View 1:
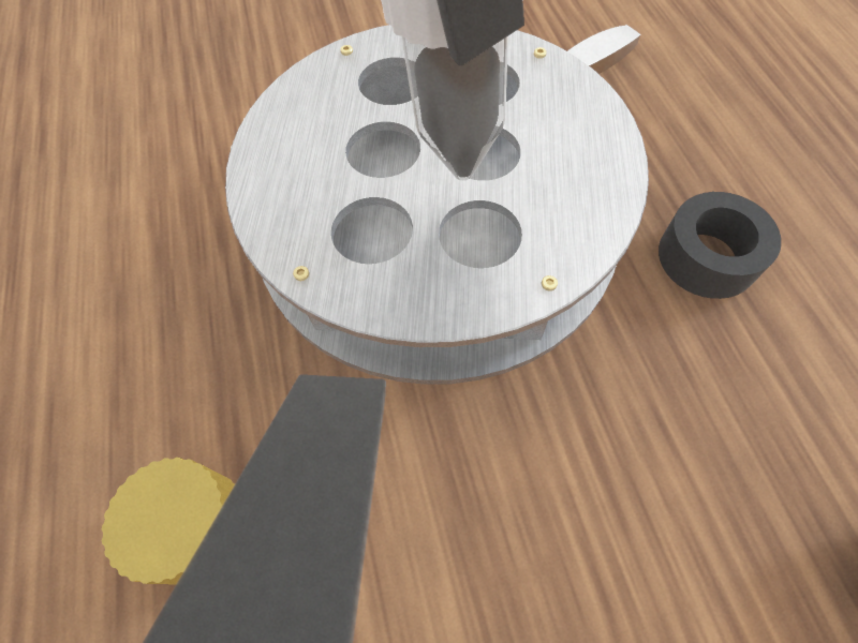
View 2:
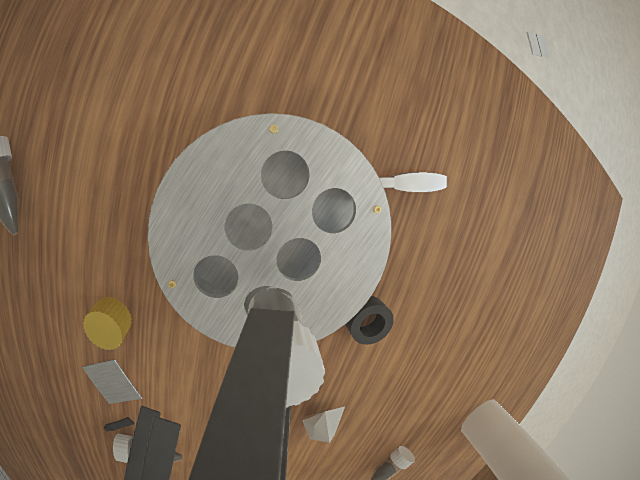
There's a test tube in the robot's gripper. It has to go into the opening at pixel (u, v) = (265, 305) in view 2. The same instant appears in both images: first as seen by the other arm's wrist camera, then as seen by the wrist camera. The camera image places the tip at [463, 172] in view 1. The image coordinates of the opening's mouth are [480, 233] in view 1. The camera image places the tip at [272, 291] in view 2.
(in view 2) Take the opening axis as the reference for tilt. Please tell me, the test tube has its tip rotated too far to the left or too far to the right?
Too far to the right.
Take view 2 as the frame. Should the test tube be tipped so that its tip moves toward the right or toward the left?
Its tip should move toward the left.
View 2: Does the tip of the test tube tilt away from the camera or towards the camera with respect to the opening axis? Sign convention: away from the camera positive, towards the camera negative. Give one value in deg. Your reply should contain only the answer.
2
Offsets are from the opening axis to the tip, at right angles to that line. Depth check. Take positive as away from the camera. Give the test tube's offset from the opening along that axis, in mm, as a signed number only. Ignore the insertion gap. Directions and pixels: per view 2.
-12.7
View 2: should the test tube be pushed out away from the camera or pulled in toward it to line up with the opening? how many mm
pushed out away from the camera, 12.7 mm
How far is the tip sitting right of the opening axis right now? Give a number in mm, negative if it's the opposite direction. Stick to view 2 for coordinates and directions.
4.6
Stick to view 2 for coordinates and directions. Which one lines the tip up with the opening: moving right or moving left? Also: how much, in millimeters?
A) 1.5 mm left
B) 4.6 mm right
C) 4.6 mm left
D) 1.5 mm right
C
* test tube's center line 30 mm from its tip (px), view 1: [457, 83]
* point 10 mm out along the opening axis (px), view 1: [482, 210]
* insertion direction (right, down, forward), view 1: [0.03, 0.45, 0.89]
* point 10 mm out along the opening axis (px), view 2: [267, 315]
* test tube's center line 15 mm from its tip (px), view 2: [273, 305]
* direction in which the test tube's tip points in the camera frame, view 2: [-0.18, -0.25, 0.95]
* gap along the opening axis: 10.7 mm
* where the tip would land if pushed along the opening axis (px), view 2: [270, 283]
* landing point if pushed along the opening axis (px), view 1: [462, 198]
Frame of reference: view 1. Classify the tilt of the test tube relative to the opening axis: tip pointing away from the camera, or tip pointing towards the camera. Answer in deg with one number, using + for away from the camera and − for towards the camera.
2
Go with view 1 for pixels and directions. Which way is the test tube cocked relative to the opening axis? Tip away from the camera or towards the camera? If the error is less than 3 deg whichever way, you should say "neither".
neither
